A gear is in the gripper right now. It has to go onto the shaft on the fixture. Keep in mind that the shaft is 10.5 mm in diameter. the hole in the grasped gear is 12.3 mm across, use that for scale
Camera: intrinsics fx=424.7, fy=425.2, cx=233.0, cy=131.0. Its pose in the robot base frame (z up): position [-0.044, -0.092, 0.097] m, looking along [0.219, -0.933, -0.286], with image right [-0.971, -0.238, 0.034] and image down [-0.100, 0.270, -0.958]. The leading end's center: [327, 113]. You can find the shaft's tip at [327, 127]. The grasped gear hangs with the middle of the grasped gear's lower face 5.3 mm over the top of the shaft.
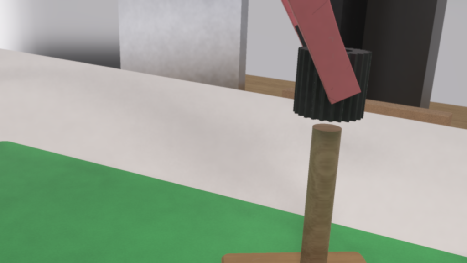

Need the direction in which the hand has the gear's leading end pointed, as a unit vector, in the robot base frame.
[0.01, 0.00, -1.00]
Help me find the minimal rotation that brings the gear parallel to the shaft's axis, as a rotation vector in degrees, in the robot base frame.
[0, 0, 0]
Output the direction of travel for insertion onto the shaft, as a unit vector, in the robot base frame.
[0.00, 0.00, -1.00]
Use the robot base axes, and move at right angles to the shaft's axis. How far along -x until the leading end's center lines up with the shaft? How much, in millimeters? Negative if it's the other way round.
0.3
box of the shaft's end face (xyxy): [312, 123, 341, 131]
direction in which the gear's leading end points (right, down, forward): [-0.04, 0.96, 0.29]
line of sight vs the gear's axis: 77°
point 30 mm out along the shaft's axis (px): [335, 42]
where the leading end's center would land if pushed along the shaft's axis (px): [326, 127]
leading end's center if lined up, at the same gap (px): [328, 113]
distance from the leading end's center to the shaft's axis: 0.3 mm
